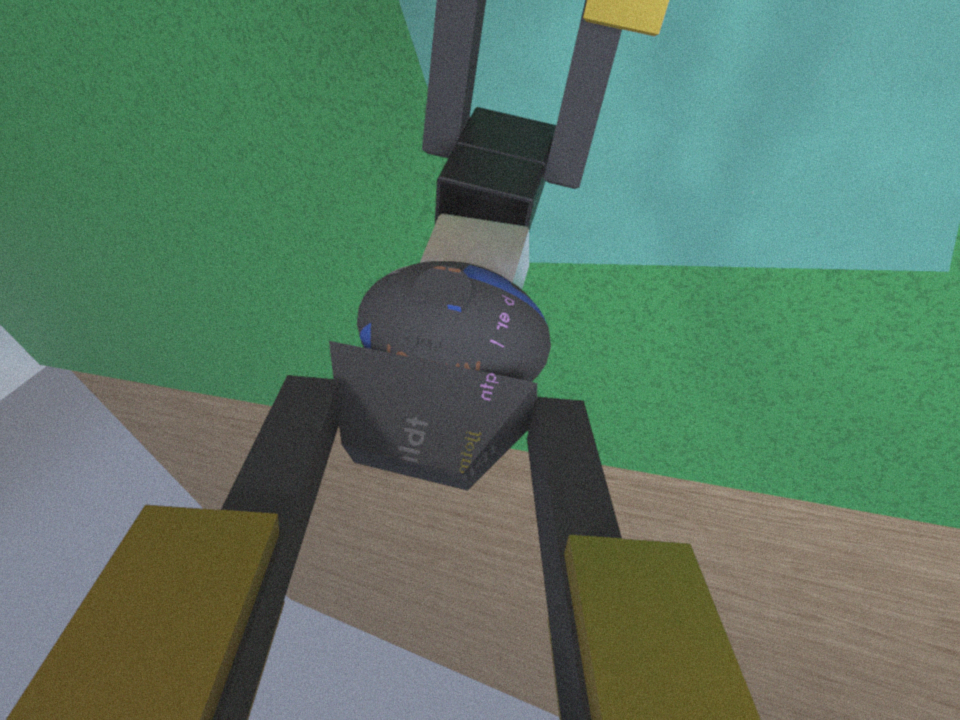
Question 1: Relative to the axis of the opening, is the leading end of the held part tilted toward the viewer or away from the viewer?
toward

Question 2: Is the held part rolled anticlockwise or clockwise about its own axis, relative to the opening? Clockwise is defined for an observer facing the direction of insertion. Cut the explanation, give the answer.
anticlockwise

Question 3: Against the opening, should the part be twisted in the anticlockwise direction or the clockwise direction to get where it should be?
clockwise

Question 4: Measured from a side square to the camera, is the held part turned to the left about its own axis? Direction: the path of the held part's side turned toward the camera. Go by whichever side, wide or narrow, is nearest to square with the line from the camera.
yes

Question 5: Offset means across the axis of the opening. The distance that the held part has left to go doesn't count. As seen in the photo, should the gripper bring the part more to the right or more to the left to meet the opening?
It should bring it more to the left.

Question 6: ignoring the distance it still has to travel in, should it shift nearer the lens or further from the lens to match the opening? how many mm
further from the lens, 5.1 mm

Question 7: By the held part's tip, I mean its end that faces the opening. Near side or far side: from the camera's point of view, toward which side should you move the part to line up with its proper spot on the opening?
Far side

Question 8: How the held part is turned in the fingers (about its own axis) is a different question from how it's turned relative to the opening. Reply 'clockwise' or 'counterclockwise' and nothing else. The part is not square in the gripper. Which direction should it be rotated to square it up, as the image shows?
clockwise
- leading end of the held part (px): (486, 237)
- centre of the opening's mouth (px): (481, 214)
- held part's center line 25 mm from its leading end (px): (464, 299)
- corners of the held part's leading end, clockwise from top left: (442, 214), (527, 226), (528, 260), (448, 247)
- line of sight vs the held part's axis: 51°
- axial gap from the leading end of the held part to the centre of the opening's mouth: 16.4 mm
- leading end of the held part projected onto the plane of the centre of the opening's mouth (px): (497, 208)
